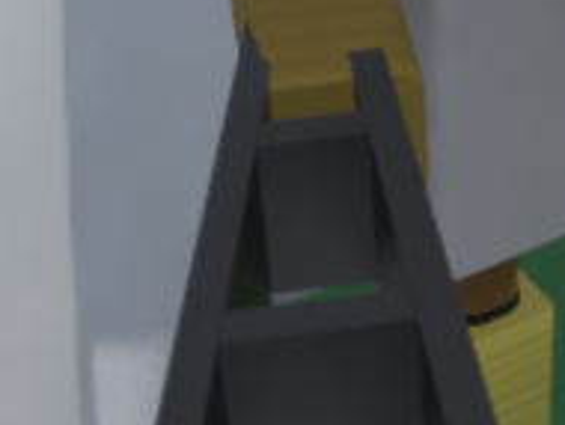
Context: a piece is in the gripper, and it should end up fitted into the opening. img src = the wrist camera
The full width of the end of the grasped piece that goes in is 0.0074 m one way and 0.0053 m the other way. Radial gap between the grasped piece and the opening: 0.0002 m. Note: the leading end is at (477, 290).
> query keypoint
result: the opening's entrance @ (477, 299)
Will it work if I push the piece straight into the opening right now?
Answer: Yes. It's lined up and straight, so guide it straight in.
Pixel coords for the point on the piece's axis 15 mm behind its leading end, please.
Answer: (477, 153)
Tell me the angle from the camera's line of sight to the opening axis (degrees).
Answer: 46
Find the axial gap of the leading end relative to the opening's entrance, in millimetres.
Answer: 1.2
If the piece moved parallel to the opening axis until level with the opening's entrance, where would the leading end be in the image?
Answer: (477, 300)
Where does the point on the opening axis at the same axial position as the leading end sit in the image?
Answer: (477, 289)
